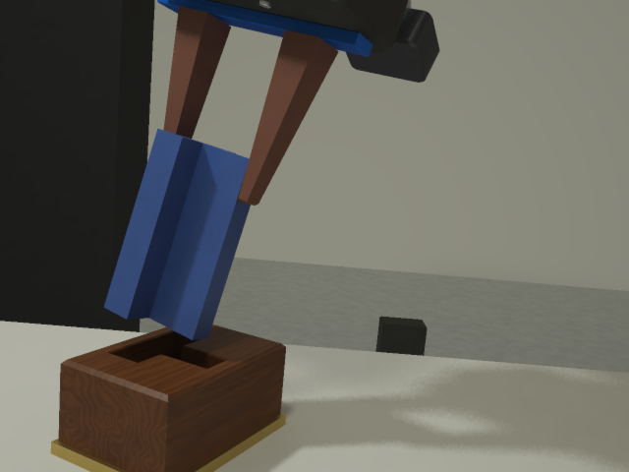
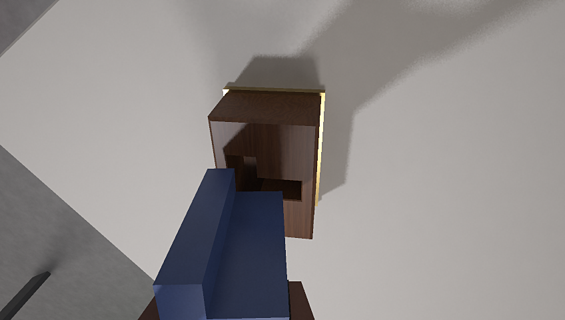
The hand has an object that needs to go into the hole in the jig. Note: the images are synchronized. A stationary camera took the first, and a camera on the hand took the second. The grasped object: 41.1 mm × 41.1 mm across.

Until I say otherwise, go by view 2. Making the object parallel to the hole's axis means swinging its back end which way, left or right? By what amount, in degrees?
5.9 degrees left
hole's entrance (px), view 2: [265, 188]
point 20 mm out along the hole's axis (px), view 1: [181, 310]
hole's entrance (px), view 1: [179, 351]
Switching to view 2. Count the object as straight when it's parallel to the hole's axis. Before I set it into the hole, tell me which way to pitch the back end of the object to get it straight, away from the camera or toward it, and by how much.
Away from the camera by 12.4°
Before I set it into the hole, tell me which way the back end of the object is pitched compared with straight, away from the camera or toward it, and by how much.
Toward the camera by 12.4°
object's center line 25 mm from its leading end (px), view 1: [182, 271]
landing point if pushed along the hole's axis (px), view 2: [251, 187]
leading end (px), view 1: [166, 322]
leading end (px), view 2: [246, 200]
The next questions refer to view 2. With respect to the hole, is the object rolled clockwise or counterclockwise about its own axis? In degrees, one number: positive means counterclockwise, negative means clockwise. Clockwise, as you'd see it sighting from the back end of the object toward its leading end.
-0.1
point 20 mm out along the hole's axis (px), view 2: [258, 211]
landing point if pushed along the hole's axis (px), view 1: [165, 347]
